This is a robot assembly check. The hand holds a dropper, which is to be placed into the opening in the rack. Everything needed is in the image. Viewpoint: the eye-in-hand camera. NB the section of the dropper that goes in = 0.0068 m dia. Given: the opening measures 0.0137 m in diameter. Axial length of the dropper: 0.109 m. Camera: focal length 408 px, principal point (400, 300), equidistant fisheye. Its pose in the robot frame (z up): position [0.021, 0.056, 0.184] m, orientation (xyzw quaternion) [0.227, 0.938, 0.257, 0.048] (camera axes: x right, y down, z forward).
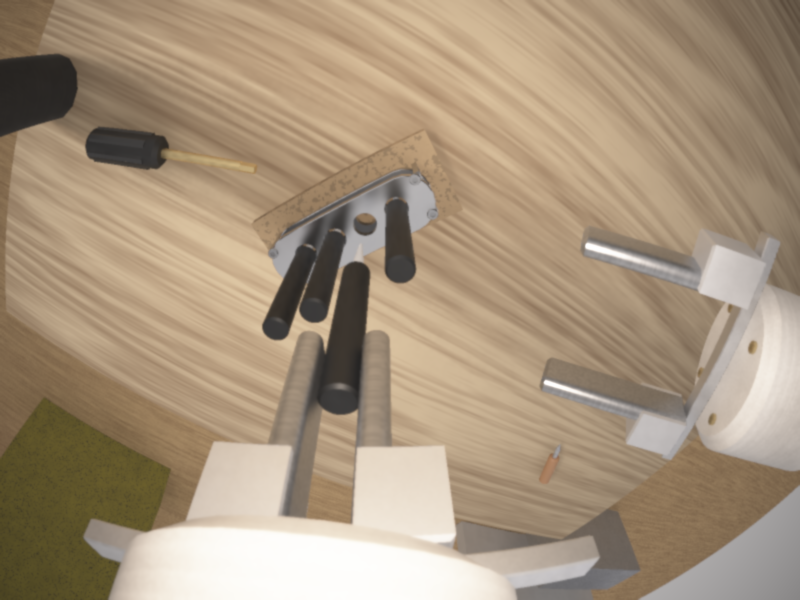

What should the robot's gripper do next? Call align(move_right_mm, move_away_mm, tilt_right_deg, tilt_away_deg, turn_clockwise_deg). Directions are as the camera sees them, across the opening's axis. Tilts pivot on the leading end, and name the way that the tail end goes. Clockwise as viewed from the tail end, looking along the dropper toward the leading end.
align(0.6, -0.6, 0, 0, 0)
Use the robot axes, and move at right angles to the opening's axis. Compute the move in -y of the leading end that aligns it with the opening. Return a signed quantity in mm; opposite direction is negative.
+0.1
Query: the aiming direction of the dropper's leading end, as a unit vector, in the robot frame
[0.00, 0.00, -1.00]
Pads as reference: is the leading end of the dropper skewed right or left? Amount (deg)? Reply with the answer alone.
0 degrees
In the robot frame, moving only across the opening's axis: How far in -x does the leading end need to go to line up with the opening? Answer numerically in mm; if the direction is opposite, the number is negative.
+0.8
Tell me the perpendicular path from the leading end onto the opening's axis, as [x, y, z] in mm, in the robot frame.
[-0.8, -0.1, 0.0]
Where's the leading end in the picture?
(360, 244)
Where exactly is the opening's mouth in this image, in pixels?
(365, 224)
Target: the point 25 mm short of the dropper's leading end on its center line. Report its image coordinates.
(357, 266)
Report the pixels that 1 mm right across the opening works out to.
1.8
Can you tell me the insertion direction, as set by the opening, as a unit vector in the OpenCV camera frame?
[-0.03, -0.50, 0.86]
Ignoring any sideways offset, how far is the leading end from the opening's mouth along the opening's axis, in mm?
28.1 mm
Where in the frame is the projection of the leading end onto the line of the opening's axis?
(362, 243)
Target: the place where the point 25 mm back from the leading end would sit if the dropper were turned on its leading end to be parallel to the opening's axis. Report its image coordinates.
(357, 266)
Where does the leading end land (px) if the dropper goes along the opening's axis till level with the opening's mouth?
(363, 225)
